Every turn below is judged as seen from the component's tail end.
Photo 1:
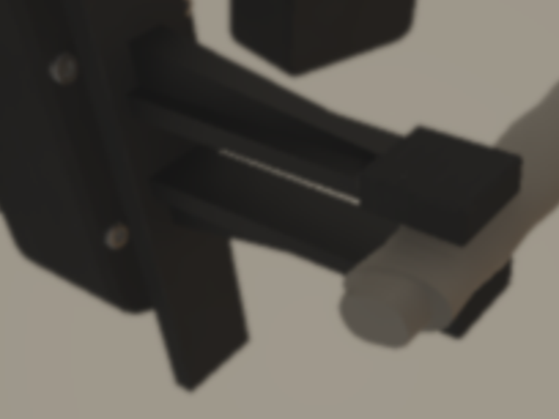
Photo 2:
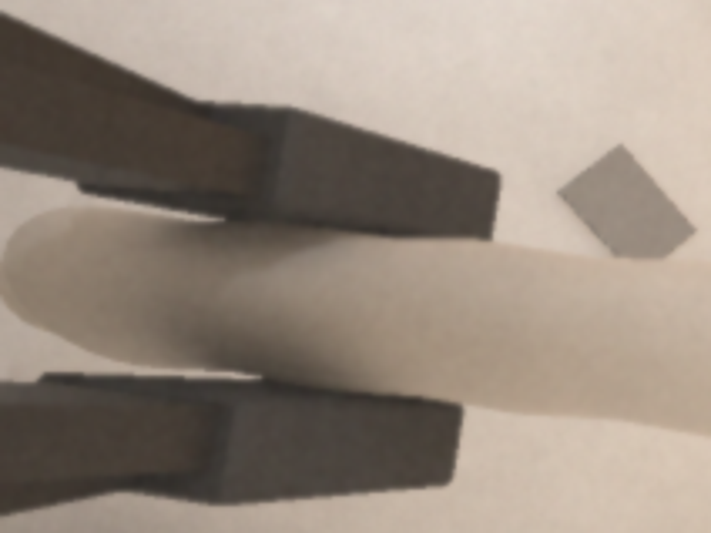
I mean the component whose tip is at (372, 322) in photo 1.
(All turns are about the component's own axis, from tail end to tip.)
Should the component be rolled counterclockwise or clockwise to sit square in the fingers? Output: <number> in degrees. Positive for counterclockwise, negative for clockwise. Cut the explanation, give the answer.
15
